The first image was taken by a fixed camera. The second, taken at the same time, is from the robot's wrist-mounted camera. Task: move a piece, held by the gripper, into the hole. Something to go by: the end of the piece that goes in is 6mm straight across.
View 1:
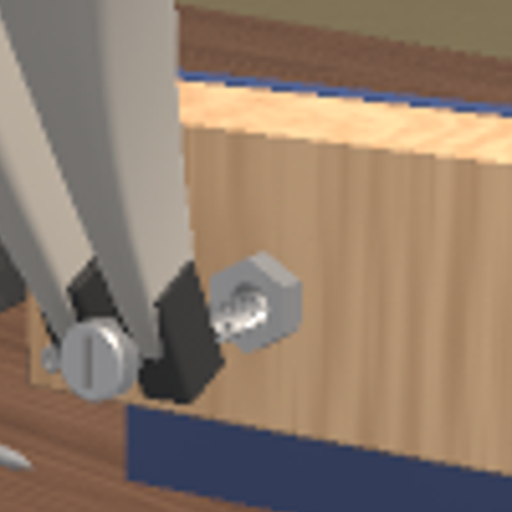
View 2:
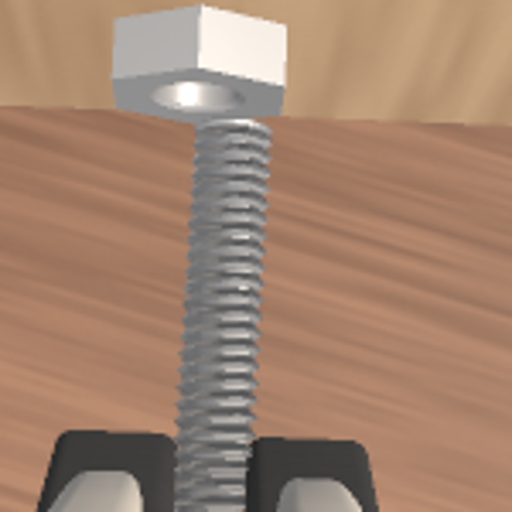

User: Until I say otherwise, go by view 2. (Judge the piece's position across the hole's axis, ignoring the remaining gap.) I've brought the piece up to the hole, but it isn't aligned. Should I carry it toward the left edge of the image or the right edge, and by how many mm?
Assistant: The left edge, 2.7 mm
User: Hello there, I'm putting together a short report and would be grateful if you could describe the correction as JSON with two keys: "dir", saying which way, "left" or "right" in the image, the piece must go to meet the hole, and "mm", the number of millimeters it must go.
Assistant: {"dir": "left", "mm": 2.7}
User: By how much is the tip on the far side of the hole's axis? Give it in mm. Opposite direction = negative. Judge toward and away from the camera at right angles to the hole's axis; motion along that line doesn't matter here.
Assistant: 0.1
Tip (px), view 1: [253, 312]
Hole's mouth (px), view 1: [246, 306]
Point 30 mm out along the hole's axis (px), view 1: [129, 349]
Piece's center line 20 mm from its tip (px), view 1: [174, 336]
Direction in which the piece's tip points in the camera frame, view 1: [0.67, -0.21, 0.72]
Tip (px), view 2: [233, 128]
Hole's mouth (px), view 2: [198, 97]
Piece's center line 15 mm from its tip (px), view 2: [221, 327]
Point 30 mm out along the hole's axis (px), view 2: [179, 509]
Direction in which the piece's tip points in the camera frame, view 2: [0.06, -0.93, 0.37]
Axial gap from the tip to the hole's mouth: 2.3 mm
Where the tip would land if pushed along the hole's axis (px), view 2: [234, 99]
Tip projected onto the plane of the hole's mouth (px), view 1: [262, 309]
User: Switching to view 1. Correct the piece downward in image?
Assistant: No
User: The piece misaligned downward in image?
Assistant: Yes
